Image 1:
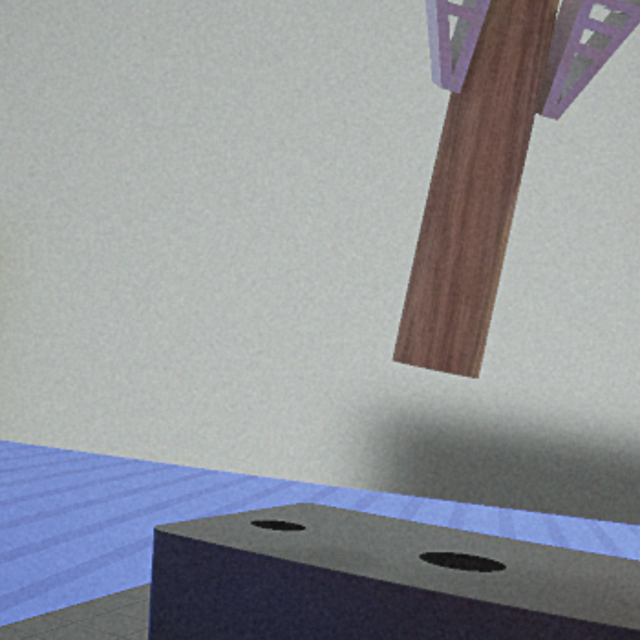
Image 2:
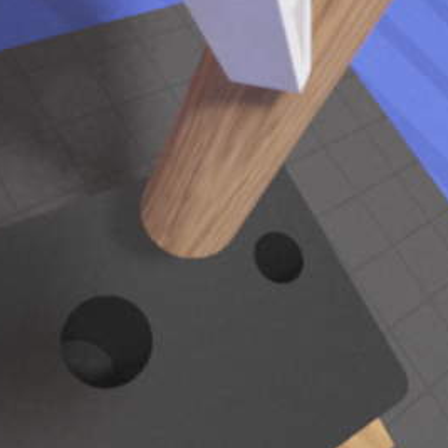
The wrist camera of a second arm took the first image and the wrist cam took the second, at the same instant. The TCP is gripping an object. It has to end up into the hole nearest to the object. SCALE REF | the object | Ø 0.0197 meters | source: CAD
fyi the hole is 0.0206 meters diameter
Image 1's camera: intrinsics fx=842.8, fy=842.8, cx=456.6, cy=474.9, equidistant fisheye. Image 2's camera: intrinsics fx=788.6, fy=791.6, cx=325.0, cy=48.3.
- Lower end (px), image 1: (435, 369)
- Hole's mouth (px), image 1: (462, 561)
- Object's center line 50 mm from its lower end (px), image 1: (481, 153)
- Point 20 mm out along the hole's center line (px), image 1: (473, 476)
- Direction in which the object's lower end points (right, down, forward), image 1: [-0.21, 0.97, 0.15]
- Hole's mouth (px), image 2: (107, 340)
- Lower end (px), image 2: (190, 209)
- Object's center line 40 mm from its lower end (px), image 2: (249, 102)
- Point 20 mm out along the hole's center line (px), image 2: (132, 308)
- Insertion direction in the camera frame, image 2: [-0.45, 0.58, 0.68]
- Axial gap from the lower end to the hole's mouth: 43 mm
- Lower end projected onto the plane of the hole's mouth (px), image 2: (130, 290)
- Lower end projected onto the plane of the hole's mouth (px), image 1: (411, 559)
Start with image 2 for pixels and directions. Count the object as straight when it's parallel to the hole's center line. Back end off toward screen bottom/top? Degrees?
Toward screen bottom, 2°
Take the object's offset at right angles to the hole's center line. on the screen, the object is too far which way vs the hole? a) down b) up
b
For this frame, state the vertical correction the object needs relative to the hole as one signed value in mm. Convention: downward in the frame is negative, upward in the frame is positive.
-12 mm
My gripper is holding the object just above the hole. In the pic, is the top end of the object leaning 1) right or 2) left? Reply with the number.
2
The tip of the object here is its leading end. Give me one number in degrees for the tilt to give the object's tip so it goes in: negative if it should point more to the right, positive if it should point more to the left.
+6°
